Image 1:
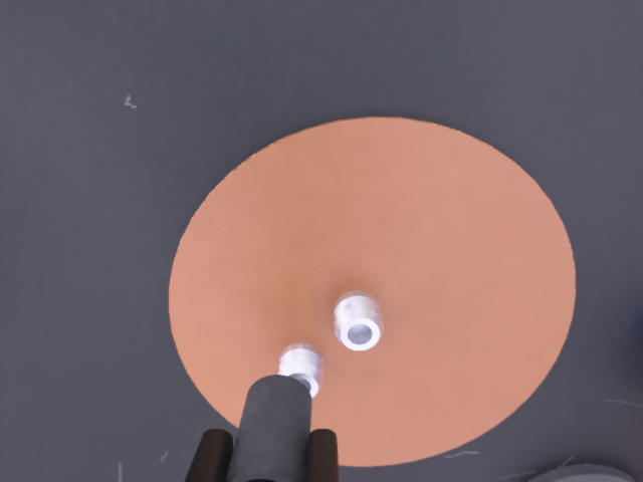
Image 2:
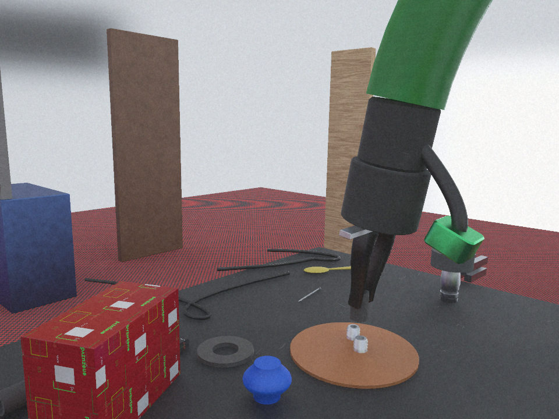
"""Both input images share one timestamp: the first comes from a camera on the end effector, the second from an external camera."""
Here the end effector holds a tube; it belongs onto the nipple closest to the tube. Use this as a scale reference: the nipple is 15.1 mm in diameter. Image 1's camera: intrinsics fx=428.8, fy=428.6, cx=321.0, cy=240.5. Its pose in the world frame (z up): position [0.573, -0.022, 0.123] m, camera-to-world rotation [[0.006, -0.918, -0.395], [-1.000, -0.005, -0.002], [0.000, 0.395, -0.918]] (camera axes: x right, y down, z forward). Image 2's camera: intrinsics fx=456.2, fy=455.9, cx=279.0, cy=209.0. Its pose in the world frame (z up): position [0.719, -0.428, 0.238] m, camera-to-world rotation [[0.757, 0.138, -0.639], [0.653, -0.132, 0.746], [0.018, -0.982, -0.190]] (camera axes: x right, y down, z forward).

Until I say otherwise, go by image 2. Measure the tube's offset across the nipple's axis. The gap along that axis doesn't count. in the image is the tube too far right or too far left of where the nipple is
too far right
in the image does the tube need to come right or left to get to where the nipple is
left
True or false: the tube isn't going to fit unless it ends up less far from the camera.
True
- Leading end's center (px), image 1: [279, 399]
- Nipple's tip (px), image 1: [299, 387]
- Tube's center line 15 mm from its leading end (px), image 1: [273, 441]
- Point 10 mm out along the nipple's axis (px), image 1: [297, 411]
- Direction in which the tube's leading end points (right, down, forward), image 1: [0.02, -0.40, 0.92]
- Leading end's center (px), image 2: [358, 318]
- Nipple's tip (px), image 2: [353, 326]
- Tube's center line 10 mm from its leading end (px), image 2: [359, 310]
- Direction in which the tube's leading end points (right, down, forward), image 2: [-0.03, 0.99, 0.17]
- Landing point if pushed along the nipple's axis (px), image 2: [358, 325]
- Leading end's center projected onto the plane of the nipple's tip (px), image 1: [281, 381]
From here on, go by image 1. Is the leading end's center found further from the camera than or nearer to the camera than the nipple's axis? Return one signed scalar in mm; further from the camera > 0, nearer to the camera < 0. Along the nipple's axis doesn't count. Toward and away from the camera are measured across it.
-2
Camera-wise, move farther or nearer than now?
Farther
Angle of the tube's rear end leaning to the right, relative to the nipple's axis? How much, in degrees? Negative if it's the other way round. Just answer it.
-1
